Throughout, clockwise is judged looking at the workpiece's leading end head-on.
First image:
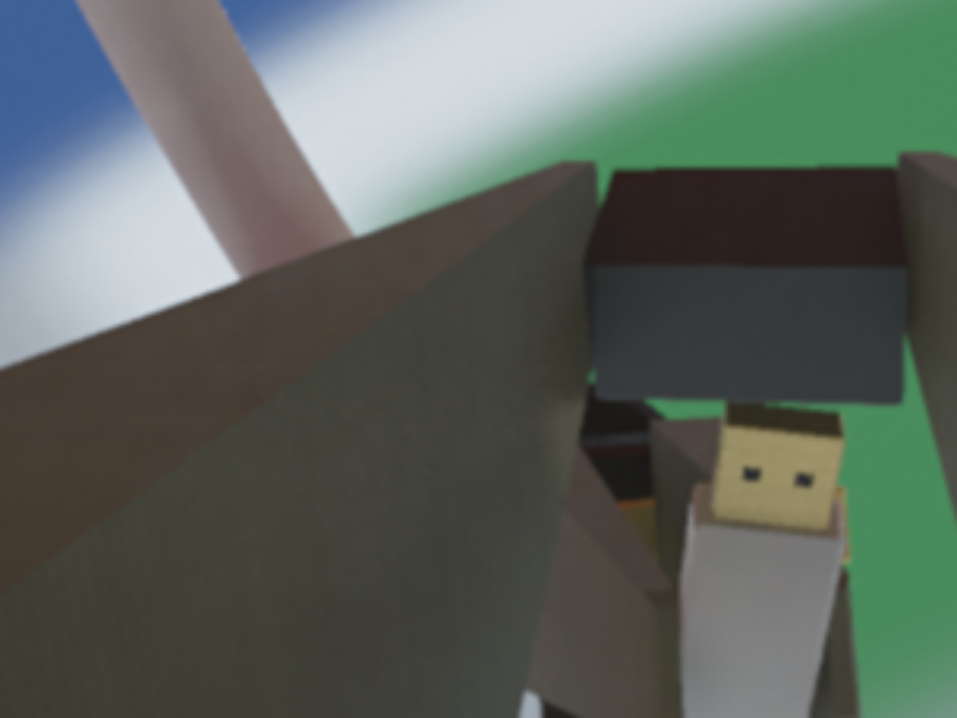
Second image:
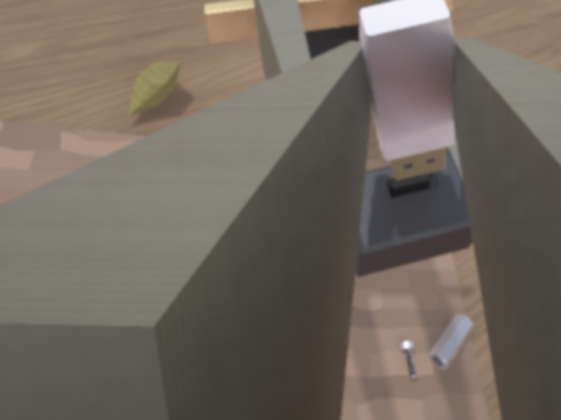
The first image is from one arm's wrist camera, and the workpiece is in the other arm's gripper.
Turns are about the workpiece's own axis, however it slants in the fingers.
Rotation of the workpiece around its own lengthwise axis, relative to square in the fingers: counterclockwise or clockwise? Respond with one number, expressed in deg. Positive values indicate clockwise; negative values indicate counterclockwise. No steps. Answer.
+13

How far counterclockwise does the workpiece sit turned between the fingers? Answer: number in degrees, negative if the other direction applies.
-13

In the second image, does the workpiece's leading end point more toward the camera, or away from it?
away
